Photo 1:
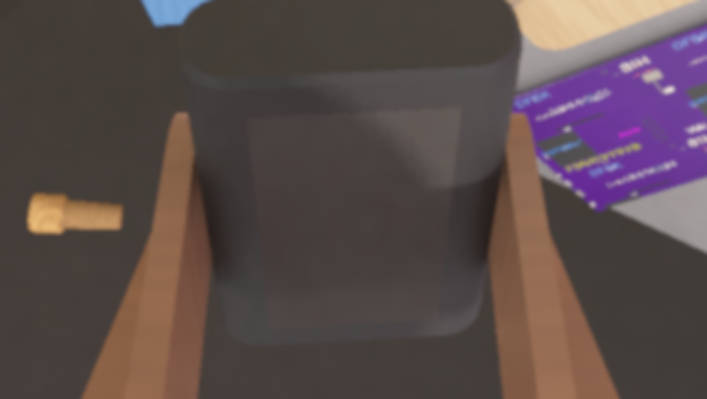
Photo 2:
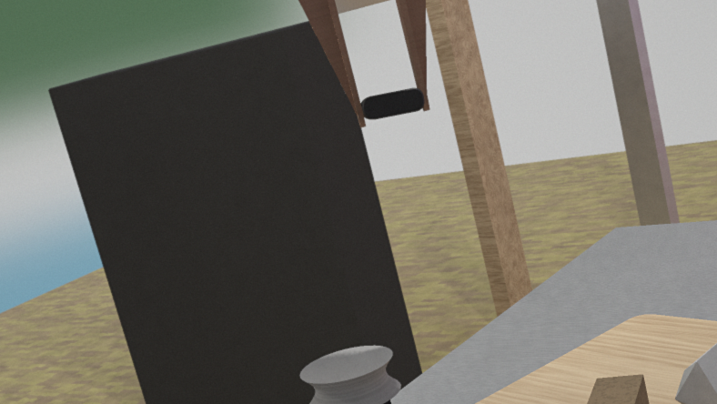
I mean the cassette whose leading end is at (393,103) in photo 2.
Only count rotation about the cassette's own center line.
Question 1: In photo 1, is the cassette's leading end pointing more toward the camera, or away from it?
away

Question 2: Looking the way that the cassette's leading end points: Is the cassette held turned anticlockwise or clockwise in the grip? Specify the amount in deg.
anticlockwise, 4°

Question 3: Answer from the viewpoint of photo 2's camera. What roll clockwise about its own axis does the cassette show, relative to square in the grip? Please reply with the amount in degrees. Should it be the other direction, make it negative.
4
